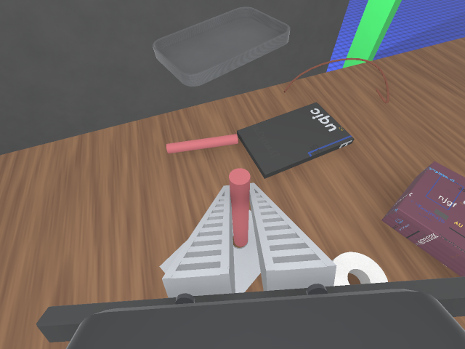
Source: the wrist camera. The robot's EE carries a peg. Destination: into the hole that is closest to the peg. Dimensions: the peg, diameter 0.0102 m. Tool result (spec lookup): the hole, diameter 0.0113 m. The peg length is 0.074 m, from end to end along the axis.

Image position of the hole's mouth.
(239, 239)

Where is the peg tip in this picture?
(240, 239)

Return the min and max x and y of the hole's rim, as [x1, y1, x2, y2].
[231, 232, 246, 247]

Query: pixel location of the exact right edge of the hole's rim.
(246, 239)

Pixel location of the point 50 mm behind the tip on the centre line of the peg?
(240, 202)

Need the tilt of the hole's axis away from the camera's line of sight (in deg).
17.8 deg

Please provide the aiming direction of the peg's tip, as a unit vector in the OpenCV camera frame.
[0.06, 0.63, 0.78]

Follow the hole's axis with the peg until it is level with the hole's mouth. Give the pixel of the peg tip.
(240, 240)

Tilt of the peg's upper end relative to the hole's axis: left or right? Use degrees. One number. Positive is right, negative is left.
0.3

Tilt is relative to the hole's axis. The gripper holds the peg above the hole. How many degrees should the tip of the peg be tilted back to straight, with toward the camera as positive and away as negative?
-5.7°

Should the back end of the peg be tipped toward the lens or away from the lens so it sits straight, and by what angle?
Toward the lens, 5.7°

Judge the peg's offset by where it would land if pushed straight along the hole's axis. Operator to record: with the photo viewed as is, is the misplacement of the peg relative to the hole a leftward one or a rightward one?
Rightward

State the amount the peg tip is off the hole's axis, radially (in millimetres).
1.3 mm
